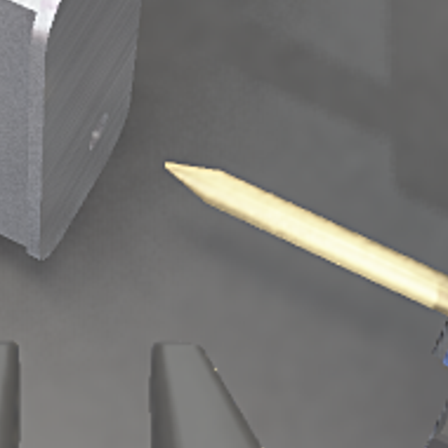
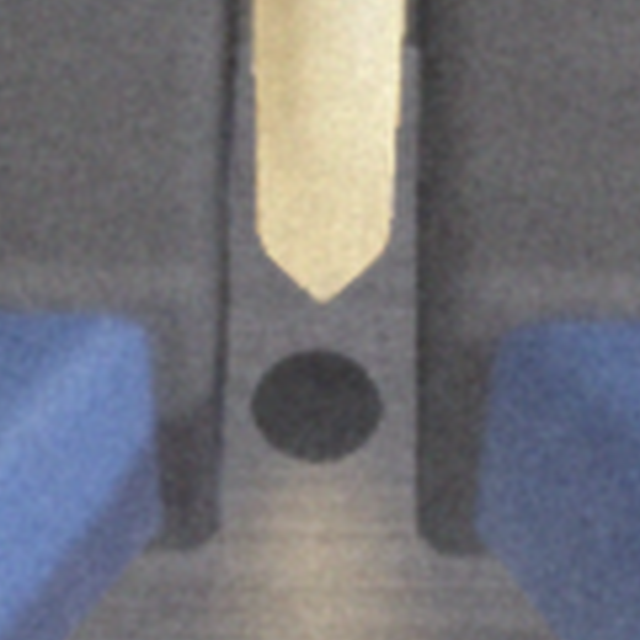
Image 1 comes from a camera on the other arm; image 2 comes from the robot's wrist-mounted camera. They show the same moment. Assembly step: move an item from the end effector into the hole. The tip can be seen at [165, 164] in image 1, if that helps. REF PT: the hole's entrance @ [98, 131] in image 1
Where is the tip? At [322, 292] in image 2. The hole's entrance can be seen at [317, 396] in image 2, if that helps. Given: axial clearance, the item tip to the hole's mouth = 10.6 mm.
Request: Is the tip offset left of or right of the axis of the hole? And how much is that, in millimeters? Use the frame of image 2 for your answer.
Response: Right, 0.2 mm
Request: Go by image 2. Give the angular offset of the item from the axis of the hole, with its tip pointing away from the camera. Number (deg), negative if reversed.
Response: 0.2
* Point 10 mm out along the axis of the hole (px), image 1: [162, 161]
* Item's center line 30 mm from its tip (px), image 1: [365, 257]
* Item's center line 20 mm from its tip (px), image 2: [326, 71]
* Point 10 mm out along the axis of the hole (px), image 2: [317, 304]
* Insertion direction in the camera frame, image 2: [-0.02, 0.58, 0.82]
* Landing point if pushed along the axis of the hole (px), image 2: [321, 390]
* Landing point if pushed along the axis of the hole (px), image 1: [97, 133]
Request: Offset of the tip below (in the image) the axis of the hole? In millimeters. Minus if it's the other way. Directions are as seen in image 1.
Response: 0.3
